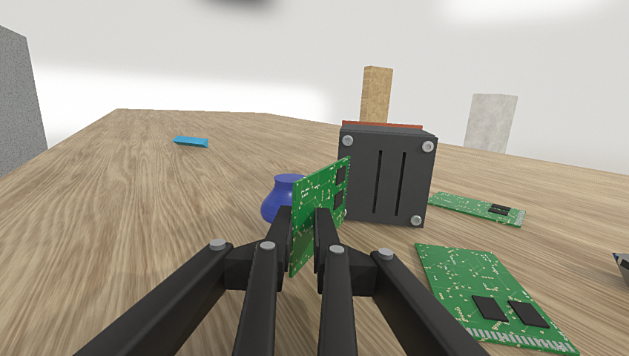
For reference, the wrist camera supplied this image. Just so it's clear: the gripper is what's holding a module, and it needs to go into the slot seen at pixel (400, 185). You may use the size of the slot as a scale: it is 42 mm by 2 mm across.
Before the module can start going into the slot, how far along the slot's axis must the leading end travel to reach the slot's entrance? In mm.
12.6 mm

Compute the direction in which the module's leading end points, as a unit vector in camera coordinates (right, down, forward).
[0.42, -0.22, 0.88]

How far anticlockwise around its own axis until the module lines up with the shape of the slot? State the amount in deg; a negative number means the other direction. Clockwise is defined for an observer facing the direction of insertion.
1

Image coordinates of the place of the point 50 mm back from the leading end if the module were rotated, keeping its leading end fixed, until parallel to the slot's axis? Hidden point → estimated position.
(339, 222)

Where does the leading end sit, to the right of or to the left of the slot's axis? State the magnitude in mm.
Left, 33.0 mm

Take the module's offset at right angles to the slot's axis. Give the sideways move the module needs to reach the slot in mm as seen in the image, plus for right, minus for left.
+33.0 mm

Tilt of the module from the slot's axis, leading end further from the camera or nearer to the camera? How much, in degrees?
Further, 4 degrees

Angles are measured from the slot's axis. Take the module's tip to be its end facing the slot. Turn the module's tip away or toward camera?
toward

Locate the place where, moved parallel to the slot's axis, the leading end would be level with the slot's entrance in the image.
(347, 183)

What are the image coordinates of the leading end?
(345, 189)

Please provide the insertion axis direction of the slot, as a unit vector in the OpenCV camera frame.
[0.16, -0.25, 0.95]

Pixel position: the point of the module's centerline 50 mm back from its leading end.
(310, 217)

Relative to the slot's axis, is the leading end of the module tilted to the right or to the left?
Right

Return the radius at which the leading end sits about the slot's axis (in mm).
33.4 mm
